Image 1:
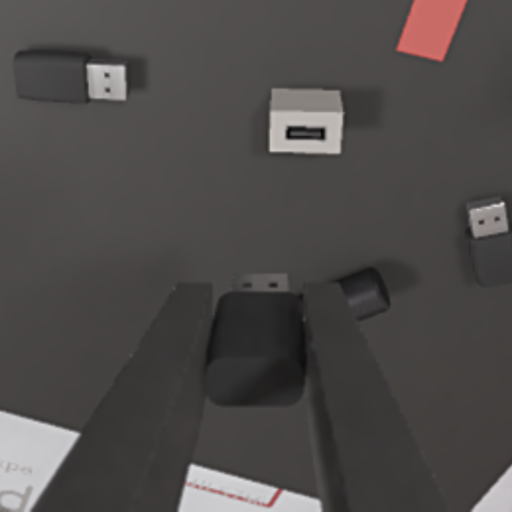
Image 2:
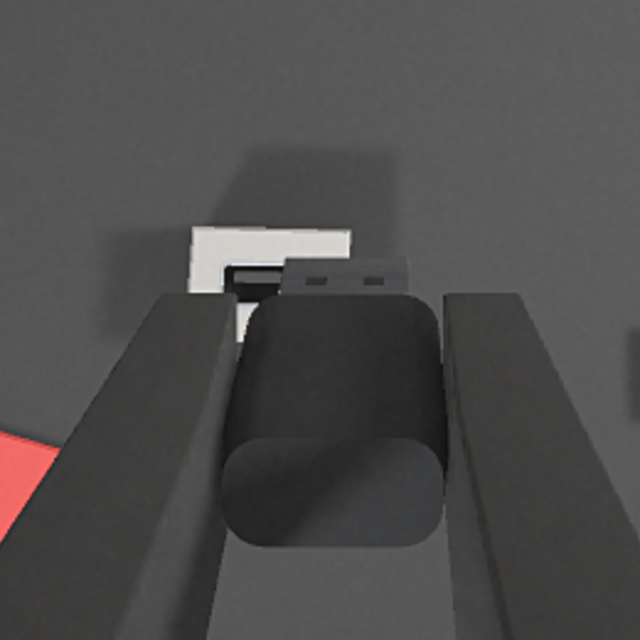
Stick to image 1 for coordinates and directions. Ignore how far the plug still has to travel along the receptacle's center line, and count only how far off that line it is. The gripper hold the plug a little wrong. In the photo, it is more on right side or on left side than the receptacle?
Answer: Left side
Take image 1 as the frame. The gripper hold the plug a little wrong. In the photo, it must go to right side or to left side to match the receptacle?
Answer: Right side
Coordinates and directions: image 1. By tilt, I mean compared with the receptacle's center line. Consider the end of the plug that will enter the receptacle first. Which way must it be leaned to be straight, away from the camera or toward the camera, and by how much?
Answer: Toward the camera, 22°
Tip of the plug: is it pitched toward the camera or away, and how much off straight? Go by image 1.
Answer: Away, 22°
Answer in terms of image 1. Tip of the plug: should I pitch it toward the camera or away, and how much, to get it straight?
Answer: Toward, 22°
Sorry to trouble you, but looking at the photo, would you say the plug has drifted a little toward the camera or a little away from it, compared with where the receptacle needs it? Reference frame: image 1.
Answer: away
